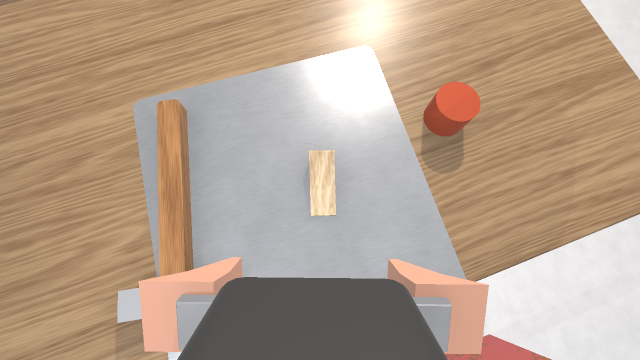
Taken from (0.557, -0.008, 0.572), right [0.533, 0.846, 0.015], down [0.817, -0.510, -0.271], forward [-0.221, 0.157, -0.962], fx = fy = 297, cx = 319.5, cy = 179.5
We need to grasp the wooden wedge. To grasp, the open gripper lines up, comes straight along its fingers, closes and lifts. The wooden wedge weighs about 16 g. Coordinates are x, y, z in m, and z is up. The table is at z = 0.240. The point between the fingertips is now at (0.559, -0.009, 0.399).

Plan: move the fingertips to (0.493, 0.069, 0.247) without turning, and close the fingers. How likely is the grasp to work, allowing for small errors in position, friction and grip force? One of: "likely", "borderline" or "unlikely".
likely

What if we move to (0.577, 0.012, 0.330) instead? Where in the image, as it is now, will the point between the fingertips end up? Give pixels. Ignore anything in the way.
(351, 272)

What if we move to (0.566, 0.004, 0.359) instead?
(336, 266)

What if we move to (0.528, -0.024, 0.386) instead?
(268, 237)

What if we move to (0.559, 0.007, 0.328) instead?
(332, 256)

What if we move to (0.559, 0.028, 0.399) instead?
(370, 232)

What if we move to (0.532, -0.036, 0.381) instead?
(255, 253)

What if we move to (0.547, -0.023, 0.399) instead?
(283, 263)

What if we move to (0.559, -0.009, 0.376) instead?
(315, 268)
